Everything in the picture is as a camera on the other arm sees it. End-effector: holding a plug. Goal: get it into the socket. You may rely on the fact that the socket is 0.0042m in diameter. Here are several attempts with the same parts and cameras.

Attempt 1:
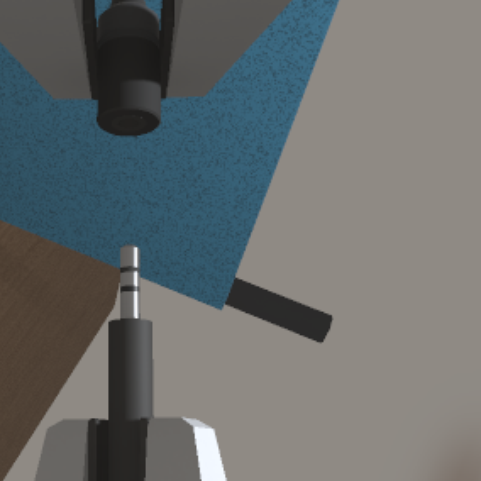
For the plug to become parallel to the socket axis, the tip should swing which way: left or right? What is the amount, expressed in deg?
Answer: 0°
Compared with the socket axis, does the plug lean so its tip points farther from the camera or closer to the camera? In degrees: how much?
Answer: 0°
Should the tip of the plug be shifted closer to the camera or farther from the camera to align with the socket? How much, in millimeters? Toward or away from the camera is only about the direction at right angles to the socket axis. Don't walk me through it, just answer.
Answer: 0 mm
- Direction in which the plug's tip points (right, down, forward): [0.01, -0.96, 0.27]
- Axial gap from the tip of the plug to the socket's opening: 25 mm

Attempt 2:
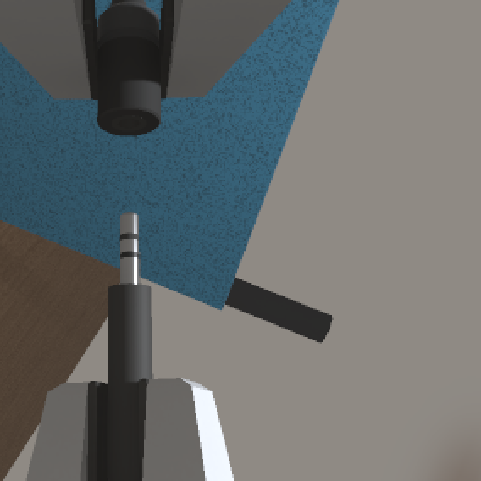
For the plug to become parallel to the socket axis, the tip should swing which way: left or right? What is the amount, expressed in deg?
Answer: 0°
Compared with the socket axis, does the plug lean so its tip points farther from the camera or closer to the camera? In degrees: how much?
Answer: 0°
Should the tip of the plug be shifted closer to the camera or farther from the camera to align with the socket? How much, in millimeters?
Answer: 0 mm
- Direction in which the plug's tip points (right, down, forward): [0.01, -0.96, 0.27]
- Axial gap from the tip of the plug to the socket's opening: 18 mm

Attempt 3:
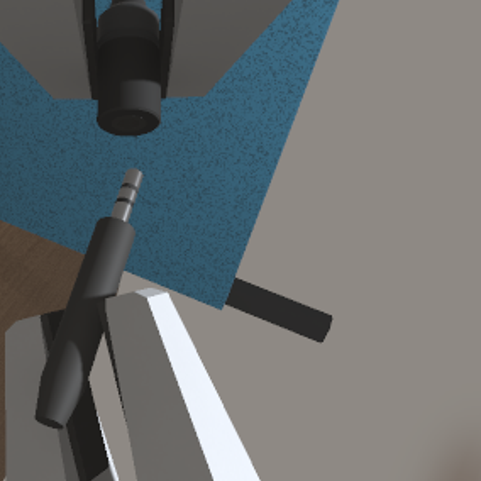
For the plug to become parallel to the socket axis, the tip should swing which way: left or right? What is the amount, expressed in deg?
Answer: 16° left
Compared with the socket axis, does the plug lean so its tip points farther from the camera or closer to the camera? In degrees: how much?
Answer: 15° farther
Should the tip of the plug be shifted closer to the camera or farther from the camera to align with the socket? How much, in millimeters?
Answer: 8 mm closer
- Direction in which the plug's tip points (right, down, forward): [0.29, -0.83, 0.47]
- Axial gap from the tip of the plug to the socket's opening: 7 mm

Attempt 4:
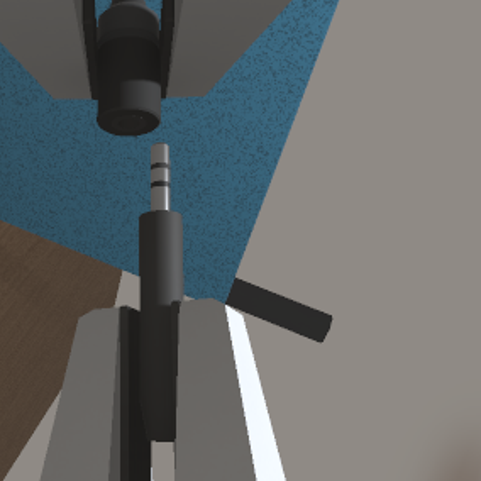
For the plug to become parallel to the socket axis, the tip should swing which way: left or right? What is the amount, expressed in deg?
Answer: 1° left
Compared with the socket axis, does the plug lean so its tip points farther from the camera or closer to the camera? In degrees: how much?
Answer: 1° closer
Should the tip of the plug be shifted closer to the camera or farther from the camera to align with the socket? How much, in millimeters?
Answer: 2 mm farther
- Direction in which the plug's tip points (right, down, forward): [0.01, -0.97, 0.25]
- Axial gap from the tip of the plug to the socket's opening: 6 mm

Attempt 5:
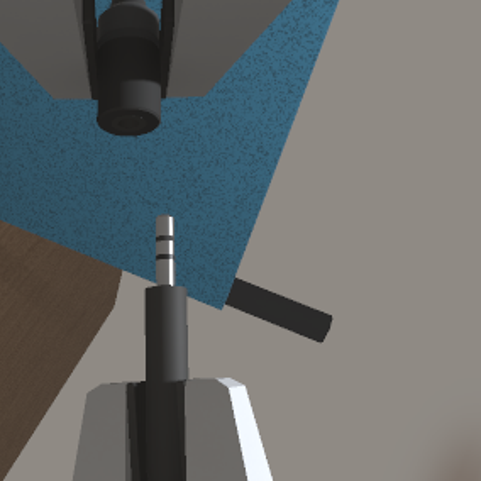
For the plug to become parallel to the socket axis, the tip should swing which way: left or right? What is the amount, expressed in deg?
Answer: 0°
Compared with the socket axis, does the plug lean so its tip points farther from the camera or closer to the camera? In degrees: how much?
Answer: 4° closer
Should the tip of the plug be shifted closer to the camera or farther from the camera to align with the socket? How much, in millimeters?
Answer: 4 mm closer
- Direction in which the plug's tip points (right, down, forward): [0.01, -0.98, 0.20]
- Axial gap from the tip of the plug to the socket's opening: 17 mm

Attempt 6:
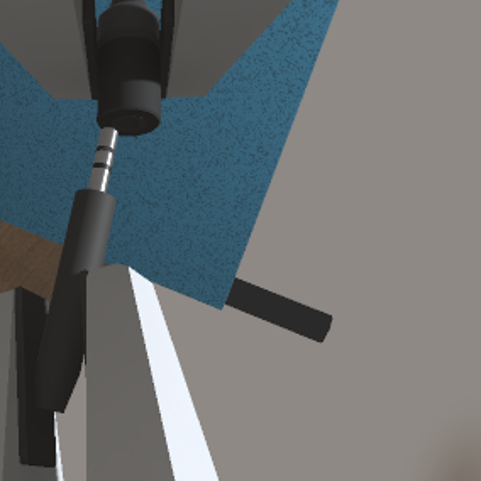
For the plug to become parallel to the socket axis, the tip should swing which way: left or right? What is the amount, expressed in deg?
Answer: 11° left
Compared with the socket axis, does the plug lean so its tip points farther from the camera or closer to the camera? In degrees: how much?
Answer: 1° farther
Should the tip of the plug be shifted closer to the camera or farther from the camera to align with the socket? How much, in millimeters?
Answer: 1 mm farther
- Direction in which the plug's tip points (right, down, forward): [0.20, -0.94, 0.27]
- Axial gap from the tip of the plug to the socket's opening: 2 mm

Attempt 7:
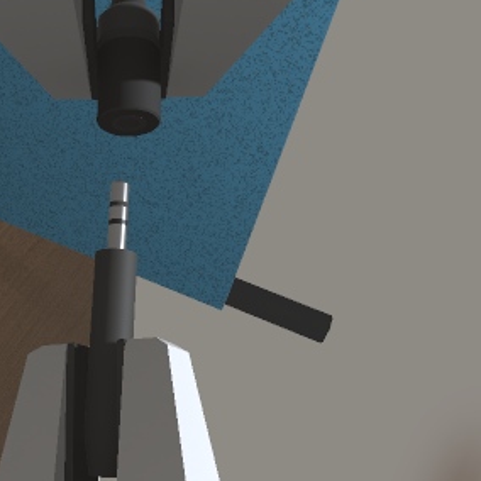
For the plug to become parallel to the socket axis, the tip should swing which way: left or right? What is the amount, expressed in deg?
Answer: 3° left
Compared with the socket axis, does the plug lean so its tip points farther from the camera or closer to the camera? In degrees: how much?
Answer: 1° closer
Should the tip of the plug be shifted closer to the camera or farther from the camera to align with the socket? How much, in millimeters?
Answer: 1 mm closer
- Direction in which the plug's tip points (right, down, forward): [0.06, -0.97, 0.25]
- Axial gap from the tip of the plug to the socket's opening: 12 mm

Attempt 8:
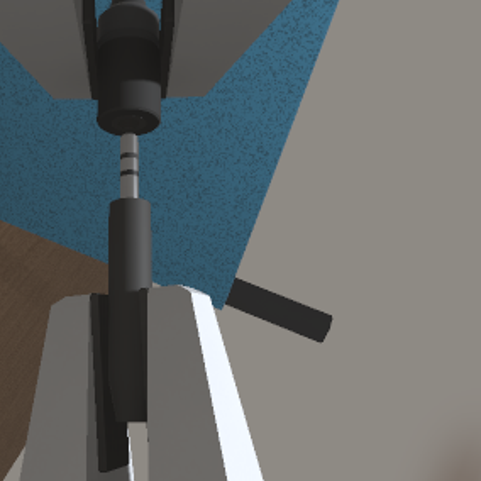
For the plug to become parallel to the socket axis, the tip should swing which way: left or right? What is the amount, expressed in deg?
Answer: 0°
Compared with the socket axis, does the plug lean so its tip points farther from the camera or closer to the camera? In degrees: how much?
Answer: 0°
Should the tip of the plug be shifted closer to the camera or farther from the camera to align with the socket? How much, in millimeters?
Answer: 0 mm
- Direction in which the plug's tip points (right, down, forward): [0.01, -0.96, 0.27]
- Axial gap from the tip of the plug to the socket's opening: 3 mm
